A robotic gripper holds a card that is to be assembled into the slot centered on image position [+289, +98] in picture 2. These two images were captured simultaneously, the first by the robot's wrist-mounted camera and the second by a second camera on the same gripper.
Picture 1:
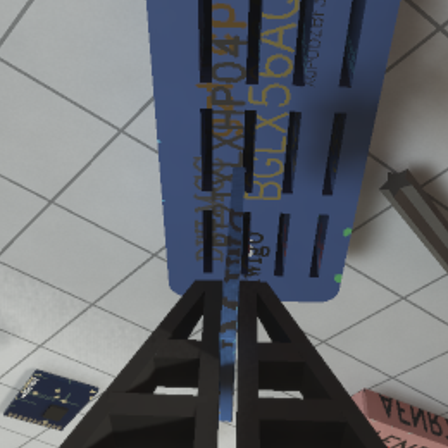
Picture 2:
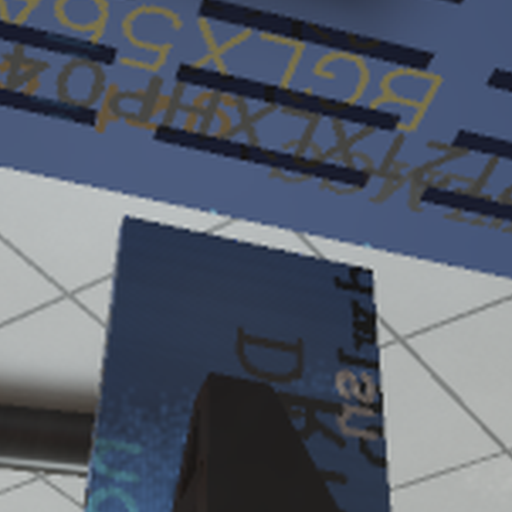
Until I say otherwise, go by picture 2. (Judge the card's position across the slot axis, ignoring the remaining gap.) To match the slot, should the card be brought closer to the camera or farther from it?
Closer
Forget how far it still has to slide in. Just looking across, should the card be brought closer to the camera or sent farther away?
closer
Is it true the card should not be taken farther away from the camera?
Yes
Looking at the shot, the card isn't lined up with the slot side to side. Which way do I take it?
Right
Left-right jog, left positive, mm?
-4 mm
